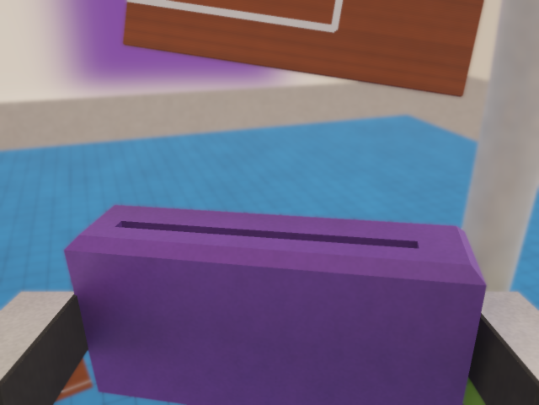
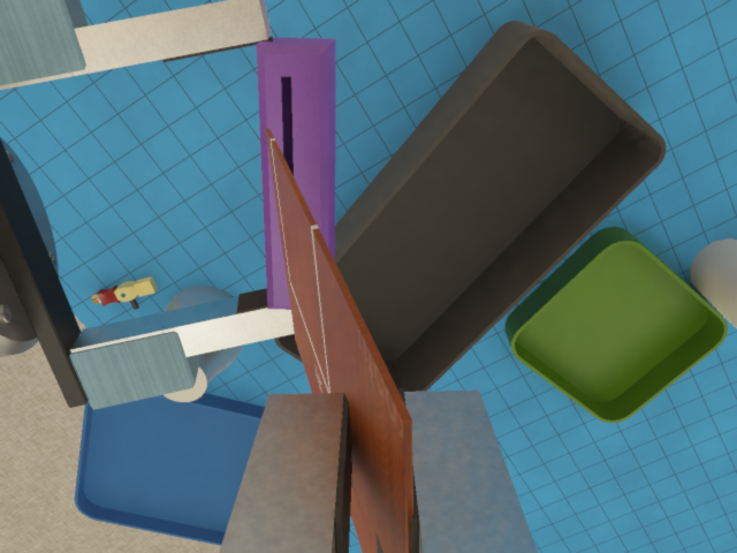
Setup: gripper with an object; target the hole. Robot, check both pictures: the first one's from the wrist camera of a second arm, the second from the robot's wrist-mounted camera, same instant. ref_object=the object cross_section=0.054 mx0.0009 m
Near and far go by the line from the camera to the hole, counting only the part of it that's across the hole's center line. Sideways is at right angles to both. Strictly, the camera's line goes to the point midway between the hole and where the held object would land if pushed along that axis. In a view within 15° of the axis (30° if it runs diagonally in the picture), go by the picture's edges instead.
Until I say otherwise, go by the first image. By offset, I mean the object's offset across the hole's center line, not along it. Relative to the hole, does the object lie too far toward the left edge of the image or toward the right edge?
It lies too far toward the right edge.
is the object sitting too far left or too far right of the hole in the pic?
too far right
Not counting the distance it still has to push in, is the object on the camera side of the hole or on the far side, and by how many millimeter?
On the far side, 0.9 mm.
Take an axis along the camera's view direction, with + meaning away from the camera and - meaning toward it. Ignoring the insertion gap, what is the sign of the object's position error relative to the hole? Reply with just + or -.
+
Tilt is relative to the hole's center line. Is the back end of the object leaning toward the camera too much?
No
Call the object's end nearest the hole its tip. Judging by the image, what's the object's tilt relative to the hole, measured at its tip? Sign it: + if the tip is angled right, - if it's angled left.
-10°
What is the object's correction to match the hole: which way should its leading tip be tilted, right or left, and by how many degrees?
Right, 10 degrees
